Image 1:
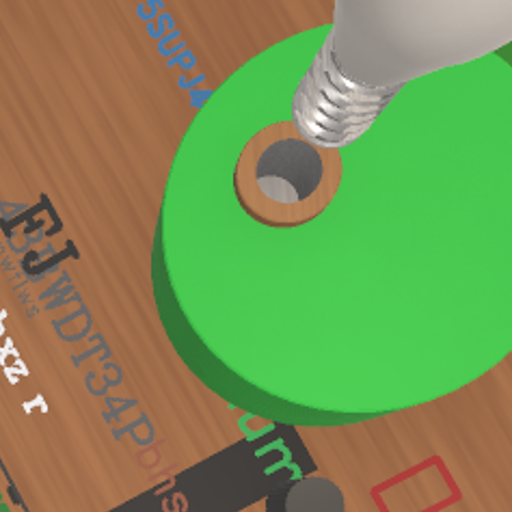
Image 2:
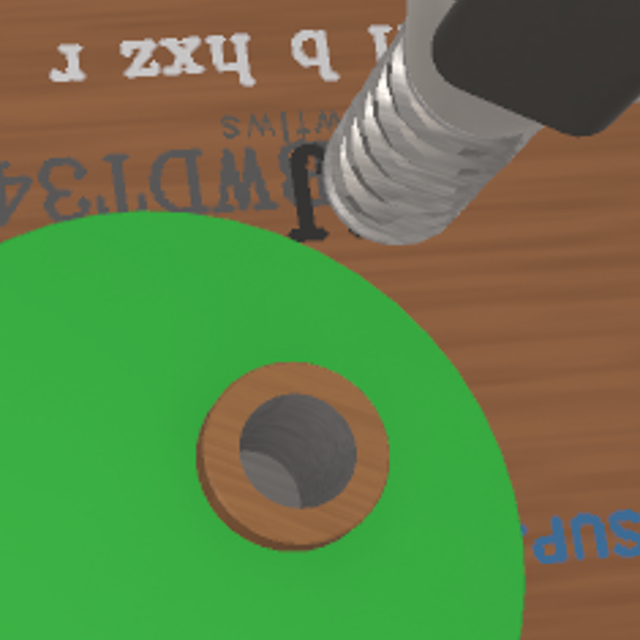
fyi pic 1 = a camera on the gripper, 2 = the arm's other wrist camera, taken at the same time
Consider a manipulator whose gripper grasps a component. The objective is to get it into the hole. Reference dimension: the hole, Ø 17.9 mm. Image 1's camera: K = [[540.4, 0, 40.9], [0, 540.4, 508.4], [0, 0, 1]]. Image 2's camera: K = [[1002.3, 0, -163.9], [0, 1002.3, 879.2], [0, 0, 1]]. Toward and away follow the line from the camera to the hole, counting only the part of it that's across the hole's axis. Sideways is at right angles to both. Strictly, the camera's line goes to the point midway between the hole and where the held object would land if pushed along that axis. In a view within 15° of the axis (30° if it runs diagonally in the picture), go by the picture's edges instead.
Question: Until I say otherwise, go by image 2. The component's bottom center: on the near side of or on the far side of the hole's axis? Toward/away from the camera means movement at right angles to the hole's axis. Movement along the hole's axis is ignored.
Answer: Far side
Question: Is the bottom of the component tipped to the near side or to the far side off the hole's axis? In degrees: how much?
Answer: 5° to the far side
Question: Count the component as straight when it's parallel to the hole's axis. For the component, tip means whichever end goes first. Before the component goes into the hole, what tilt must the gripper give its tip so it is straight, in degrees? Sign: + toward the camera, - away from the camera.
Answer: +5°
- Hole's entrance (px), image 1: [289, 170]
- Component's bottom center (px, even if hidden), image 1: [330, 110]
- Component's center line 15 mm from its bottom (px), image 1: [375, 47]
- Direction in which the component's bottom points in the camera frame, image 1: [0.00, 0.00, 1.00]
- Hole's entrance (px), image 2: [298, 450]
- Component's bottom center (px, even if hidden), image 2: [394, 174]
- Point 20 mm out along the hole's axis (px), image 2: [373, 372]
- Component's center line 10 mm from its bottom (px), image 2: [449, 104]
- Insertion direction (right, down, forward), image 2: [-0.03, 0.08, 1.00]
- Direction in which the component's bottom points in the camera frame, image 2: [0.00, 0.00, 1.00]
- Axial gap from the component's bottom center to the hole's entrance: 4.0 cm
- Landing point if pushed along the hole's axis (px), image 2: [237, 383]
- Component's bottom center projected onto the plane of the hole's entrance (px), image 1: [266, 215]
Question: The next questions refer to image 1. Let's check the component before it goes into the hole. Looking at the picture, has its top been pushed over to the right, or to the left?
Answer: Right
